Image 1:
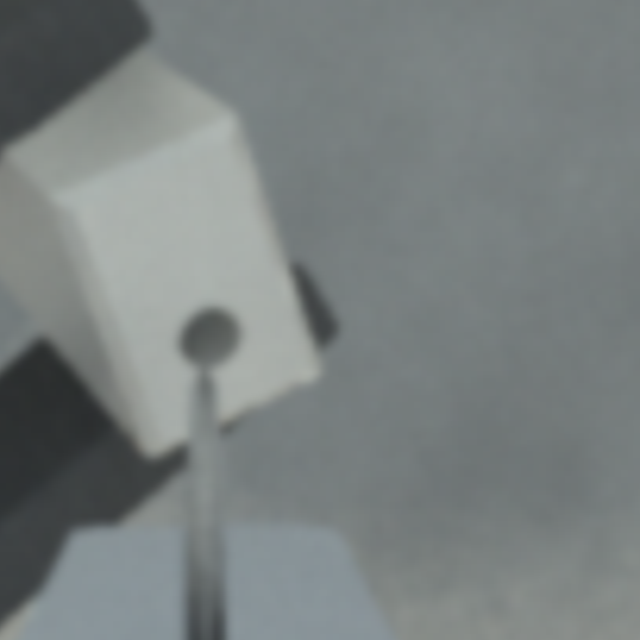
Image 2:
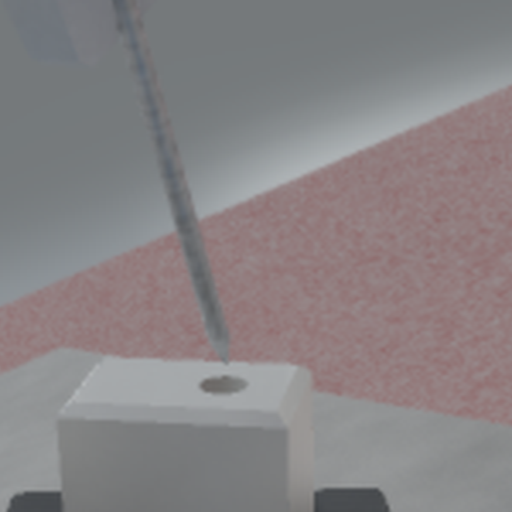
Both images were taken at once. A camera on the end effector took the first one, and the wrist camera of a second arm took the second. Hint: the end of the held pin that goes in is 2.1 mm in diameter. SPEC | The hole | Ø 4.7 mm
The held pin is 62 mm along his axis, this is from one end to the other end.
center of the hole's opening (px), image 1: (210, 338)
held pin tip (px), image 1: (204, 372)
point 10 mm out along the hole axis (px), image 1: (262, 389)
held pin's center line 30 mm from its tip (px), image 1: (205, 564)
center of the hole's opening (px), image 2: (223, 385)
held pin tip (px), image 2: (226, 364)
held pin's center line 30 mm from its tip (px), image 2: (146, 83)
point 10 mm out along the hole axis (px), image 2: (220, 284)
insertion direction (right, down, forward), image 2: [0.04, 0.93, 0.37]
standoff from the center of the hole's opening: 2.8 mm
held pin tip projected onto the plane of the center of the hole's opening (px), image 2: (227, 392)
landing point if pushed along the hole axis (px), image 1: (190, 358)
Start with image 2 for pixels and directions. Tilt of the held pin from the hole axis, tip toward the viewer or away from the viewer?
away
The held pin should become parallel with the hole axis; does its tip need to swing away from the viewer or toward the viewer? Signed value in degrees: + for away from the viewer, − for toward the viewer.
-17
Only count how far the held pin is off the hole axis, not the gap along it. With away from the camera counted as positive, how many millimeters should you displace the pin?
1.9 mm
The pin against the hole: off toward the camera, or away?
toward the camera
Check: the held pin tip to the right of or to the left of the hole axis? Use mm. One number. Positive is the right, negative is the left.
0.3
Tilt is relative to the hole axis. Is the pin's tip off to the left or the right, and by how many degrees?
The right, 11°
